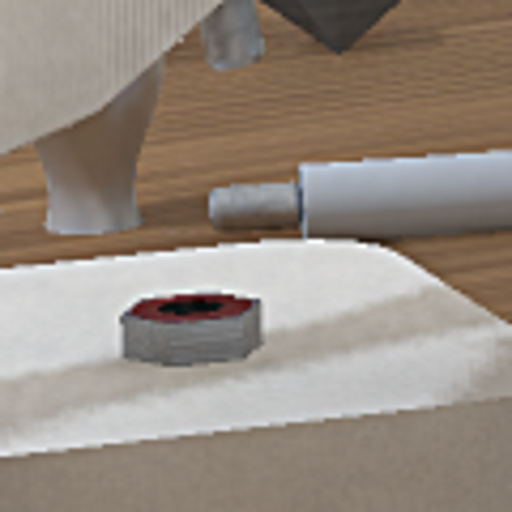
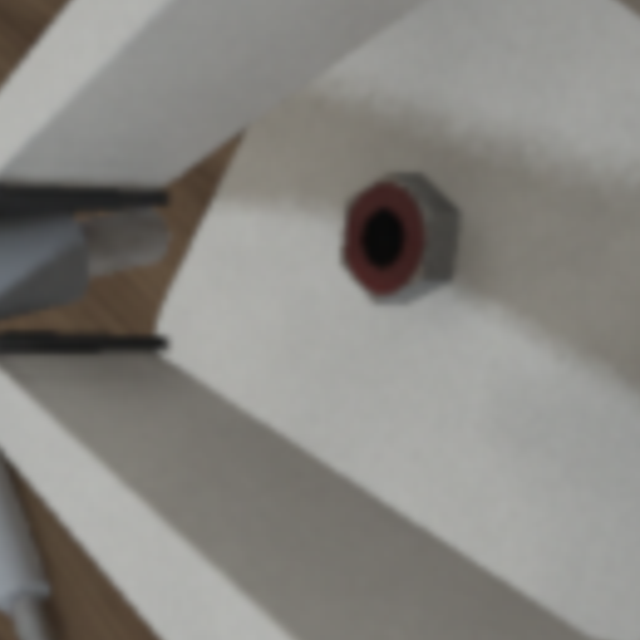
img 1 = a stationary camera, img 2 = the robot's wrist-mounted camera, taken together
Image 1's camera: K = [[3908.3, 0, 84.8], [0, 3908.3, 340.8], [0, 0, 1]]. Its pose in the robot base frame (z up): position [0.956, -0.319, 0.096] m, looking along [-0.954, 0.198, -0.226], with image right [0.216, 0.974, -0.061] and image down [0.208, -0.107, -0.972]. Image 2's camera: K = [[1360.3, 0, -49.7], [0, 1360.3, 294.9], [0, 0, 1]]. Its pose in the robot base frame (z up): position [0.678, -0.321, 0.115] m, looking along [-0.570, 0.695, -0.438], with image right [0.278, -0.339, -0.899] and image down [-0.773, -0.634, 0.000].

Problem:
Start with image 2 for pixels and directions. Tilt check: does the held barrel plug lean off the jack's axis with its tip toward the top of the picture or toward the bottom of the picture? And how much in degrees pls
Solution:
up, 12°
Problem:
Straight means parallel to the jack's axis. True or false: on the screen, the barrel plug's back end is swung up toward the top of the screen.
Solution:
False
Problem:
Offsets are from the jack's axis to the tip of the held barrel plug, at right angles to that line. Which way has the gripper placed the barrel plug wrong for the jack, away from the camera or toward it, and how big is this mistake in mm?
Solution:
Away from the camera, 8.6 mm.
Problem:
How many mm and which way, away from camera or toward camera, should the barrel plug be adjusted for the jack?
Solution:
8.6 mm toward the camera.
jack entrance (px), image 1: (190, 307)
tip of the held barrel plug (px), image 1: (238, 66)
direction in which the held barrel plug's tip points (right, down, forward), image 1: [0.22, 0.97, 0.09]
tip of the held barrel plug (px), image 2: (157, 232)
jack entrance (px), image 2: (382, 238)
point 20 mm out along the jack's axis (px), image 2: (217, 234)
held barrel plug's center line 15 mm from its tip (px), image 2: (25, 262)
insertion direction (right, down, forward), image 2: [0.90, 0.00, 0.44]
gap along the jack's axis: 20.8 mm
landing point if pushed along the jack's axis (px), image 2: (323, 236)
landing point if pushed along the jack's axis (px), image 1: (250, 288)
